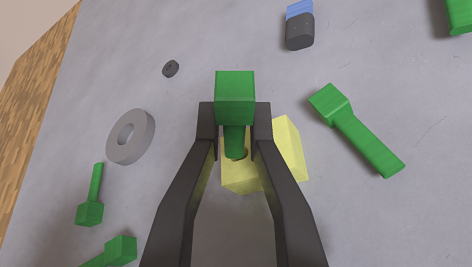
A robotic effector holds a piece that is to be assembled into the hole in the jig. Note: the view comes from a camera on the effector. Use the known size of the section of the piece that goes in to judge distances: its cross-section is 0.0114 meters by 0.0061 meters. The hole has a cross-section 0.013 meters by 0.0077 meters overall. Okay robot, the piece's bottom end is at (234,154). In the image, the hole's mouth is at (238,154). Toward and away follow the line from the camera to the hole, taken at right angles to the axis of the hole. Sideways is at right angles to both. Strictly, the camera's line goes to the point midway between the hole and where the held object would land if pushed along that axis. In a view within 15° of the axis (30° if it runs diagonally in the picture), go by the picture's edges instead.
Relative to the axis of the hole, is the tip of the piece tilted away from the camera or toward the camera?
Away
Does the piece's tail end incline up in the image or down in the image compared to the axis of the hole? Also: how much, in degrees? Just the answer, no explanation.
Up, 22°
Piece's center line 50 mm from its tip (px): (234,100)
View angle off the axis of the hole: 38°
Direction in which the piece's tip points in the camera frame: [0.01, 0.53, 0.85]
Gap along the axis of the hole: 5.4 mm
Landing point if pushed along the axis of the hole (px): (238,157)
